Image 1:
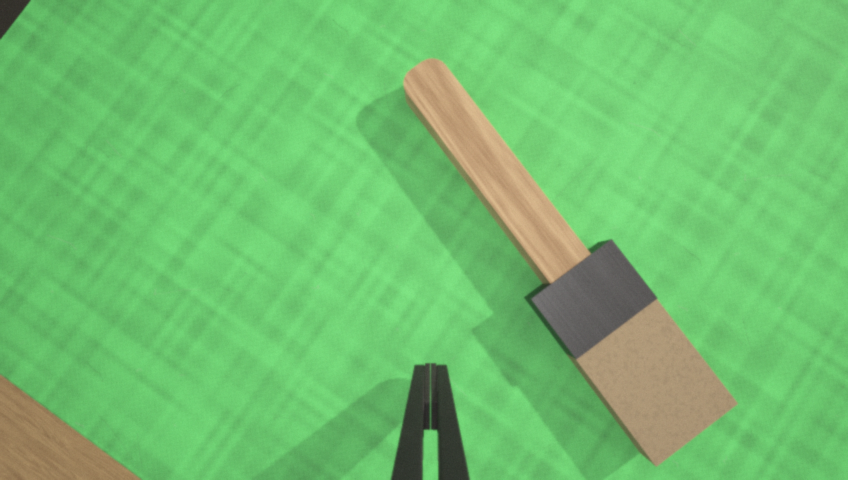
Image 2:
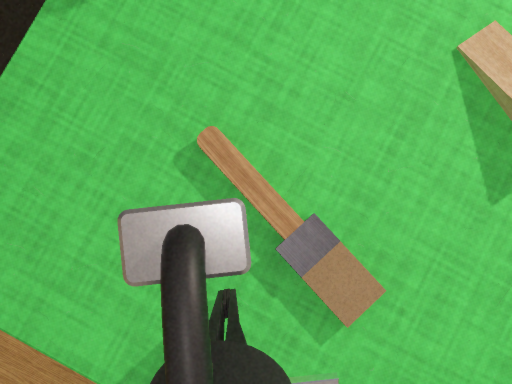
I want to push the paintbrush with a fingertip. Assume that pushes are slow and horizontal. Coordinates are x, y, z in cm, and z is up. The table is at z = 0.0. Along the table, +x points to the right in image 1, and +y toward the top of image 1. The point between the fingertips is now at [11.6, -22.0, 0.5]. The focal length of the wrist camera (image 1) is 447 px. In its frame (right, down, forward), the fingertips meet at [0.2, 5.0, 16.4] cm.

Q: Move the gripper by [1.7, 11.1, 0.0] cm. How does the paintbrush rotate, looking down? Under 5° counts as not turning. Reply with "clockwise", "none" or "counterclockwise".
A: clockwise

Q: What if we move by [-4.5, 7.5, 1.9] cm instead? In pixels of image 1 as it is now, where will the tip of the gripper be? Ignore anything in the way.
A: [299, 161]
